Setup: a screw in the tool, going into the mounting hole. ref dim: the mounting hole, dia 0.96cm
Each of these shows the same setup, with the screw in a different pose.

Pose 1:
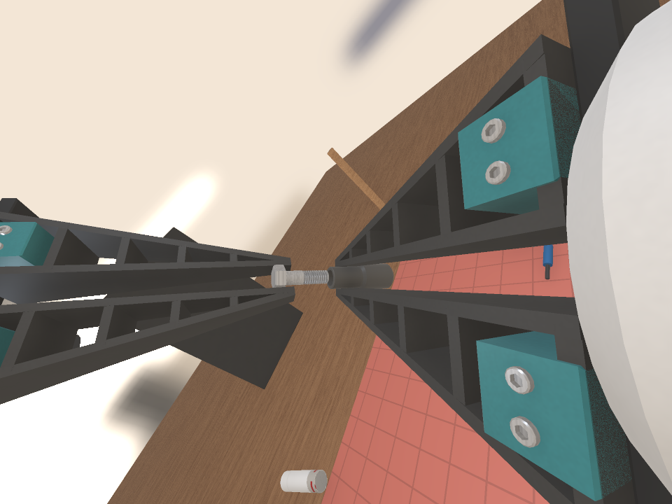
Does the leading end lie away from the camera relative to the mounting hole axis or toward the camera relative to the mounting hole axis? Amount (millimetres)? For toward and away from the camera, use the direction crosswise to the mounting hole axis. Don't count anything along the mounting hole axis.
Away, 0.3 mm
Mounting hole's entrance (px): (329, 277)

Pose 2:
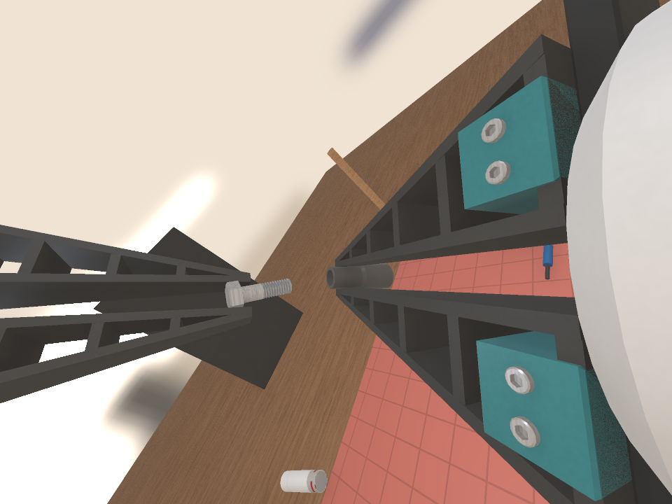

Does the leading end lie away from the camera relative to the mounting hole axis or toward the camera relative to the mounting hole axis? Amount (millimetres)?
Toward, 2.8 mm
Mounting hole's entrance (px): (329, 277)

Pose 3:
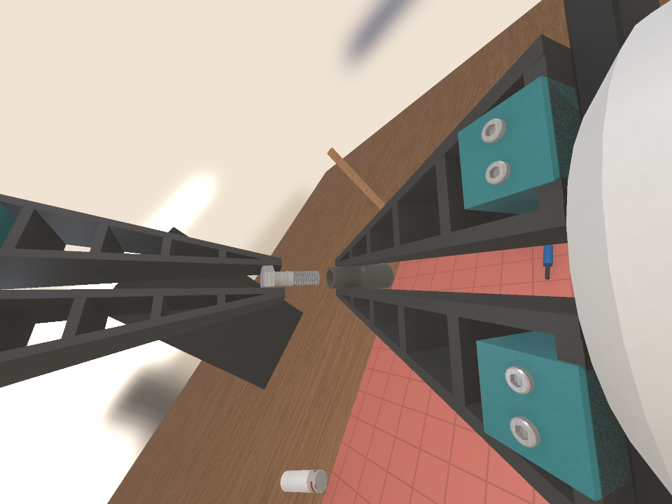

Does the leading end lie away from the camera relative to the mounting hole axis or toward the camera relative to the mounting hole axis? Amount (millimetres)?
Toward, 0.6 mm
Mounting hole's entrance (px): (329, 277)

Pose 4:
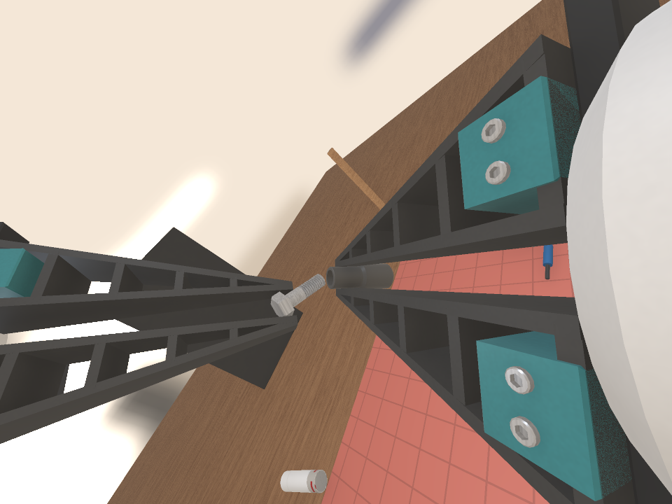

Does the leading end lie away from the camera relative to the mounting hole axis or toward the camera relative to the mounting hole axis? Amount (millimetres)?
Away, 1.6 mm
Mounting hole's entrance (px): (329, 277)

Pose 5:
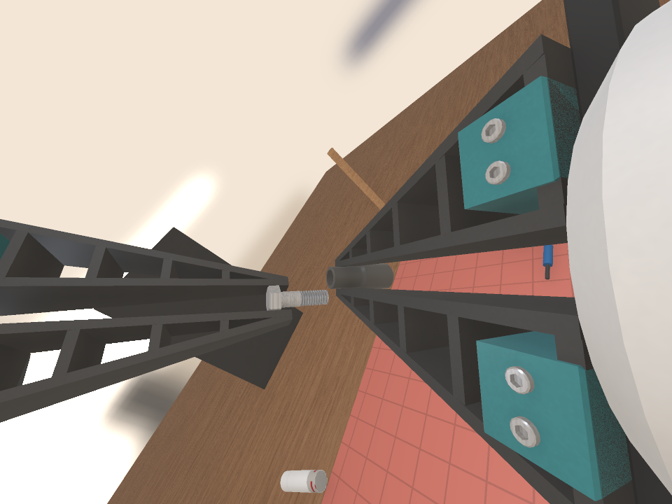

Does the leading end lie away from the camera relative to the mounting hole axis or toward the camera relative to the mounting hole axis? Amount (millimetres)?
Toward, 8.9 mm
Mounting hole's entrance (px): (329, 277)

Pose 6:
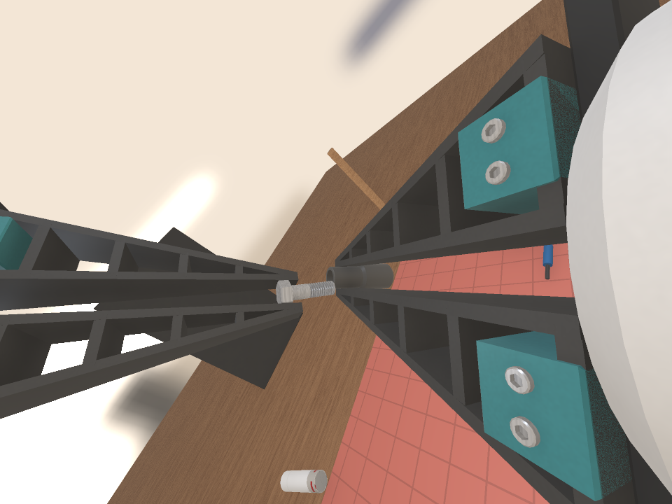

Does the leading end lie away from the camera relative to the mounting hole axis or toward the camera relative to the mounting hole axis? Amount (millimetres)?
Toward, 4.4 mm
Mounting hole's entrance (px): (329, 277)

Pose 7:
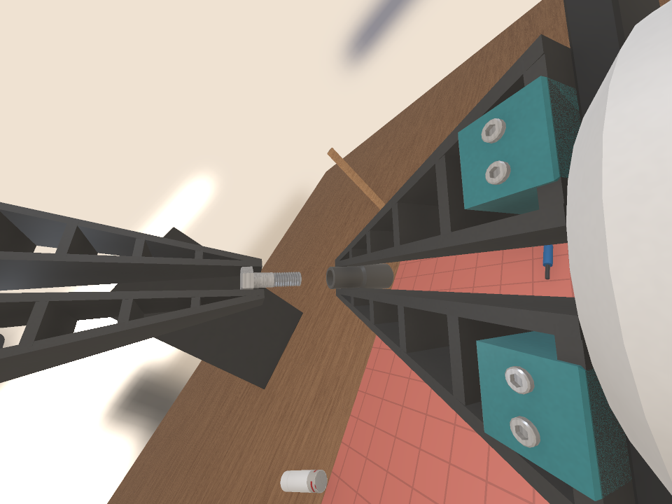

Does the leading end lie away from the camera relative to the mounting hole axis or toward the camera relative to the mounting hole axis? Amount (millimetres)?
0.0 mm
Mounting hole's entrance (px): (329, 277)
